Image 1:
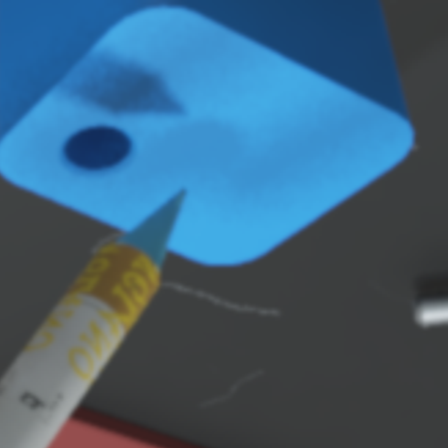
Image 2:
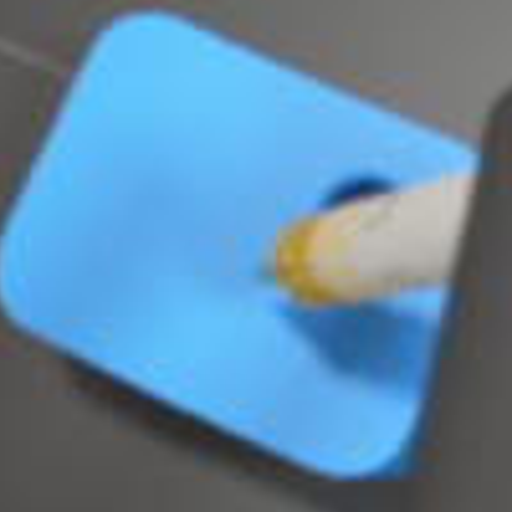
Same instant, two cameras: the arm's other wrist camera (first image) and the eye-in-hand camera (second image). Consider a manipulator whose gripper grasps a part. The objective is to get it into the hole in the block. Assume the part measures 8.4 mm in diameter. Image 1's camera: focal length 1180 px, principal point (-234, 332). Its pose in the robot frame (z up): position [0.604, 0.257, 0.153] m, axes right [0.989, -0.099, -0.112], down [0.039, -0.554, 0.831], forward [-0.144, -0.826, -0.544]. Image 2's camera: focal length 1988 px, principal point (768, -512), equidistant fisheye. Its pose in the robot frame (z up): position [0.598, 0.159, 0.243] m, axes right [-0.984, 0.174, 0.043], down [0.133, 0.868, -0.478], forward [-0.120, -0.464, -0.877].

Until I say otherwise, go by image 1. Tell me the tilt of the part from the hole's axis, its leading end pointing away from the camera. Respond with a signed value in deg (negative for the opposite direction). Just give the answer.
+12
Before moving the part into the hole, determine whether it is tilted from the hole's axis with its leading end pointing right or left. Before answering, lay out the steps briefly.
Leading end at (184, 191)
30 mm back along its center line: (74, 343)
If it were straight, that would be at (205, 388)
The difference has a component of 126.5 px left
At about 8.9 px/mm, that's 126.5 / 8.9 = 14.2 mm
Its tail end leans asin(14.2 / 30) = 28° that way, so its leading end points right
Final answer: Right
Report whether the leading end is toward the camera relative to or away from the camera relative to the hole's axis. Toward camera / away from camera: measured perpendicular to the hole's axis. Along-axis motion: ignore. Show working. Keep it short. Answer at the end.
Leading end at (184, 191), hole at (97, 152)
Gap along the axis ≈ 11.9 mm
Pushed straight in, it lands at (177, 124)
Its miss has a component of 18.0 px toward the camera
Scale that way ≈ 4.91 px/mm
Offset = 18.0 / 4.91 = 3.7 mm
Final answer: Toward
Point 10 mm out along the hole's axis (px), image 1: (100, 206)
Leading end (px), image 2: (256, 274)
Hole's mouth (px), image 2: (365, 222)
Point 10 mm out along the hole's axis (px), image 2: (349, 209)
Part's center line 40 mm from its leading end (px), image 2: (417, 238)
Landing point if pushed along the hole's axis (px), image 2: (279, 286)
